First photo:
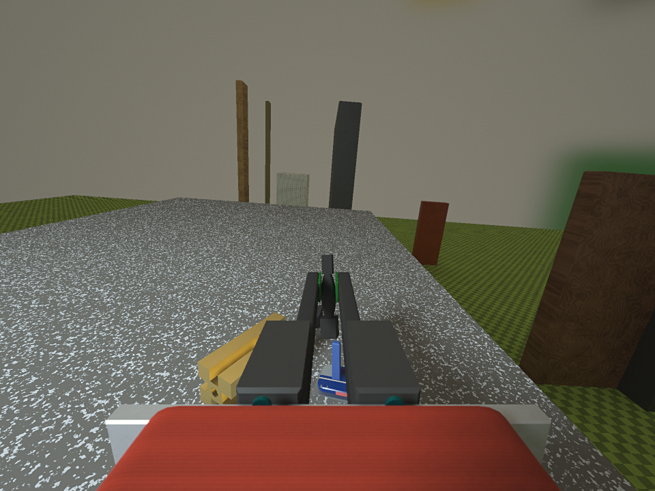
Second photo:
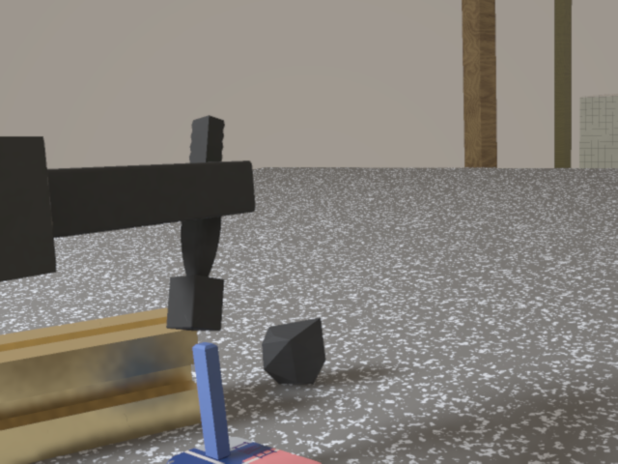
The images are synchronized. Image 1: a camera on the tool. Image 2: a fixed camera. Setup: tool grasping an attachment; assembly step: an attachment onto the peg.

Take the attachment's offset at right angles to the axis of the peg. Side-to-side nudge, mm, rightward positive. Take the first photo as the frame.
4 mm
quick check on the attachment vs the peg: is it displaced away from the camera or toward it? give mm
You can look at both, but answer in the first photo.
away from the camera, 1 mm
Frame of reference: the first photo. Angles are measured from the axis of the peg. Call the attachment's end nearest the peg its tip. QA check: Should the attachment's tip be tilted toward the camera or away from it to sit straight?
The tip should be tilted 18° away from the camera.
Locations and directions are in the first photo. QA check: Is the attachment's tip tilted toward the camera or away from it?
The tip is tilted 18° toward the camera.
